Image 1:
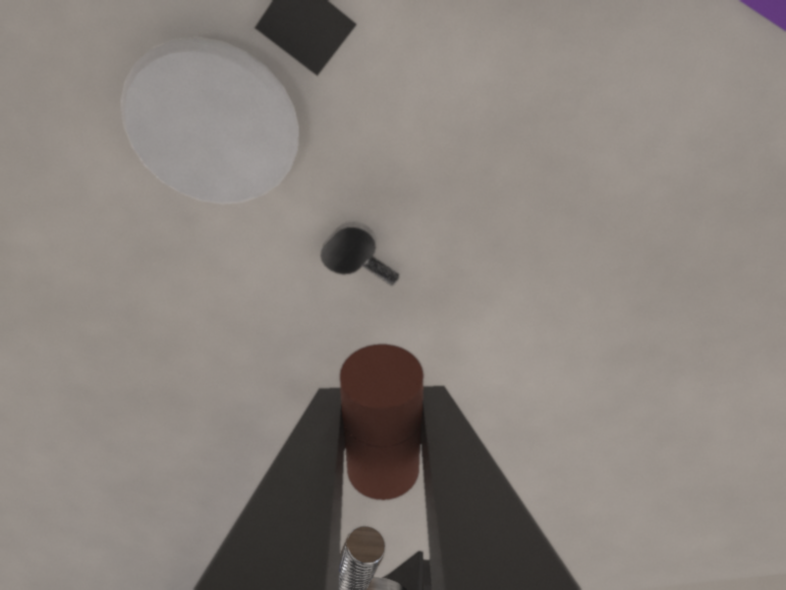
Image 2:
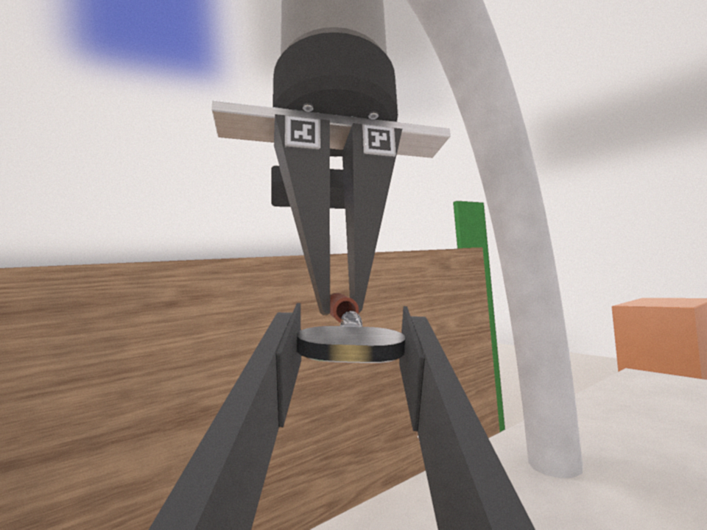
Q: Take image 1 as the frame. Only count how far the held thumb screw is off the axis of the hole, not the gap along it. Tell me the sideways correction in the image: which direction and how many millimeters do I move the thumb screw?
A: Right, 3.4 mm

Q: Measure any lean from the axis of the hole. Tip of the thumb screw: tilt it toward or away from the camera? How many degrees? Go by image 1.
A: Away, 2.6°

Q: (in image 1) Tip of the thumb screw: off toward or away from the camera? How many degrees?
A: Toward, 2.6°

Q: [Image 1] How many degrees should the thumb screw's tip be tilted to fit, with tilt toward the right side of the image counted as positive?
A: -13.0°

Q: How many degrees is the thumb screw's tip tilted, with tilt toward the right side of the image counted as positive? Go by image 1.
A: 13.0°
